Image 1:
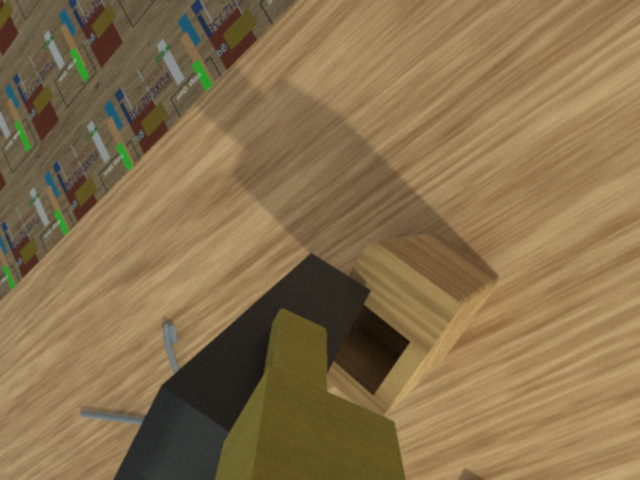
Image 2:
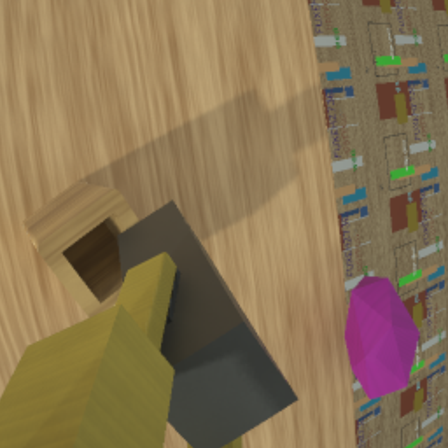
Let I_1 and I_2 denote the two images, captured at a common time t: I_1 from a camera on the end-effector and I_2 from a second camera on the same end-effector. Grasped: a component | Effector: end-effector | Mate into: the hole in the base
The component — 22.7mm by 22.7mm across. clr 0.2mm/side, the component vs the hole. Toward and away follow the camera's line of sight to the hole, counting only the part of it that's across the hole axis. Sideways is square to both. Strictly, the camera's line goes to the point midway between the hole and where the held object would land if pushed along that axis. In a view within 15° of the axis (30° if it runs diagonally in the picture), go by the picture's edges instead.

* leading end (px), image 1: (324, 299)
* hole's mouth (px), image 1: (363, 346)
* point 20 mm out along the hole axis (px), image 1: (335, 361)
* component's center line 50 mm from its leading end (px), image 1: (272, 367)
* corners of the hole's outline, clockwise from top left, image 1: (354, 296), (410, 341), (373, 395), (320, 350)
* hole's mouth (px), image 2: (107, 258)
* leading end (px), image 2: (162, 243)
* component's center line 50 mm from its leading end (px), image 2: (186, 305)
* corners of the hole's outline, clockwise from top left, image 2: (61, 252), (114, 212), (150, 263), (100, 303)
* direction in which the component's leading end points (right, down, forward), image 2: [-0.25, -0.21, 0.94]
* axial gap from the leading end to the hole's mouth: 5.2 mm
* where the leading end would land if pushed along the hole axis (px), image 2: (157, 241)
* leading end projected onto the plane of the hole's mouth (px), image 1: (331, 296)
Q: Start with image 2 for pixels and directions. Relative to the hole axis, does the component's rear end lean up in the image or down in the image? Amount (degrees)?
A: down, 15°
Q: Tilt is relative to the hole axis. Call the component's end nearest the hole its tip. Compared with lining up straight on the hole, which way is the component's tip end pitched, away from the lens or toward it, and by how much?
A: Away from the lens, 7°
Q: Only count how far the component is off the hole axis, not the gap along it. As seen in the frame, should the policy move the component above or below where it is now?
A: Below
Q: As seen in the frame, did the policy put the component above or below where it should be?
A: Above
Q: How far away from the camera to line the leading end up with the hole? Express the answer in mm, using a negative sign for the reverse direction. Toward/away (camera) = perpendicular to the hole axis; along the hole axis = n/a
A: -13.3
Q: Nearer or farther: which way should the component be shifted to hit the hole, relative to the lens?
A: Nearer
